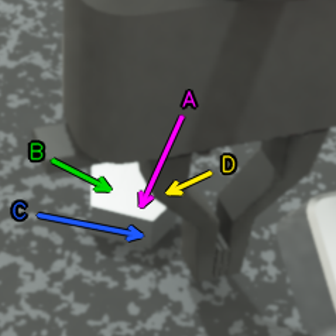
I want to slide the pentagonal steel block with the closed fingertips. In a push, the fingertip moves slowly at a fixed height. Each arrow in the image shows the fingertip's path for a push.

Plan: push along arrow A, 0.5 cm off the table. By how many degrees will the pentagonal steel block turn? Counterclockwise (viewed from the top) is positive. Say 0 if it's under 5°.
0
